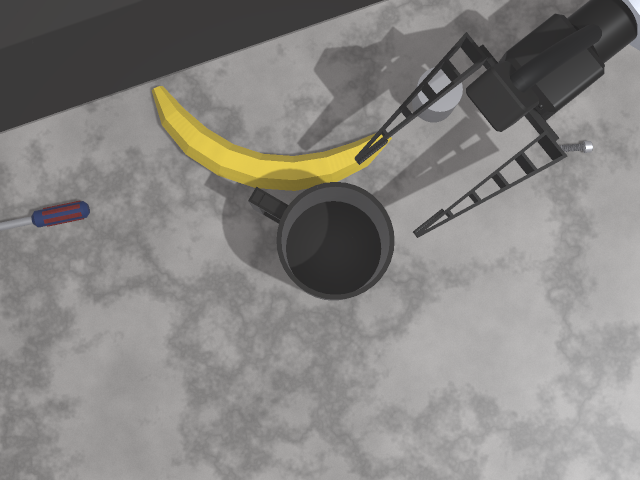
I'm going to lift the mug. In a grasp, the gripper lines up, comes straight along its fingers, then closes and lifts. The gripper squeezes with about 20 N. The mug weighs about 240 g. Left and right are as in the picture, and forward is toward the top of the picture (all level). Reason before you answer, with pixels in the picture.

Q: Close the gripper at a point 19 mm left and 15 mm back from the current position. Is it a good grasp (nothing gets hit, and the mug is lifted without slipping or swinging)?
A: Open fingertips: [333, 185] and [386, 252]
Their height above the table: 87 mm
Way in: a finger hits the mug at [391, 249].
Answer: No
